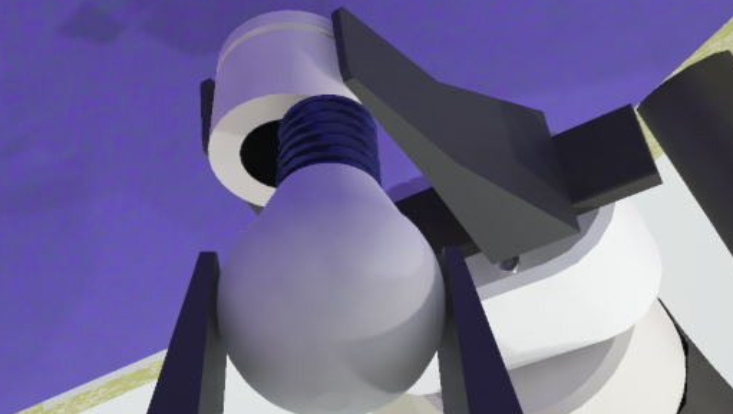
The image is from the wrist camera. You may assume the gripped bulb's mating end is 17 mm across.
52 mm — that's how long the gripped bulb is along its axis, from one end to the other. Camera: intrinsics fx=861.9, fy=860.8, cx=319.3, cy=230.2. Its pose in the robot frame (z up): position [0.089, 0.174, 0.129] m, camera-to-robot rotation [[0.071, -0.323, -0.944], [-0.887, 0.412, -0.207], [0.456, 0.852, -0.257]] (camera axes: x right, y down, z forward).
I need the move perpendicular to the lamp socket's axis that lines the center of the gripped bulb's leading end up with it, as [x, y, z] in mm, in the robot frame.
[-9.1, 7.1, 0.4]
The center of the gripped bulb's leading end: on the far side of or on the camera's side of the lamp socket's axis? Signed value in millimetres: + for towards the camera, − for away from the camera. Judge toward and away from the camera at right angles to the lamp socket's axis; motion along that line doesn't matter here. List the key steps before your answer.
Leading end at [327, 130], lamp socket at [289, 155]
Gap along the axis ≈ 3.7 mm
Pushed straight in, it lands at [327, 116]
Its miss has a component of 39.6 px towards the camera
Scale that way ≈ 4.21 px/mm
Offset = 39.6 / 4.21 = 9.4 mm
Final answer: 9.4
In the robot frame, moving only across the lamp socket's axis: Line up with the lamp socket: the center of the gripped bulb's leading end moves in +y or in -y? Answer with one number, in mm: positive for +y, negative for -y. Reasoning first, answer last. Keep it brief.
Move right ≈ -6.7 mm, along [0.06, -0.89, 0.45]
Move away from the camera ≈ 9.4 mm, along [-0.92, 0.12, 0.36]
y: -6.7 × -0.89 + 9.4 × 0.12 = 7.1 mm
Final answer: 7.1
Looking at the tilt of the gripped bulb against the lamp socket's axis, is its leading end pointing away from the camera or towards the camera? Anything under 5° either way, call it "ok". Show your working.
Leading end at [327, 130]
50 mm back along its center line: [332, 385]
If it were straight, that would be at [333, 390]
The difference has a component of 4.9 px towards the camera
At about 4.0 px/mm, that's 4.9 / 4.0 = 1.2 mm
Its tail end leans asin(1.2 / 50) = 1° that way, so its leading end points away from the camera
Final answer: ok
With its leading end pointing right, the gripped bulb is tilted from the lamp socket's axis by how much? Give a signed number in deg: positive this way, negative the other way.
0
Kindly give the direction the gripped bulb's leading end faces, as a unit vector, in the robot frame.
[-0.40, -0.44, -0.81]
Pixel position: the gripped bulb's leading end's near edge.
[328, 94]
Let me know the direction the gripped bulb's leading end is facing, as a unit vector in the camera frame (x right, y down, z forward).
[-0.01, -0.74, 0.68]
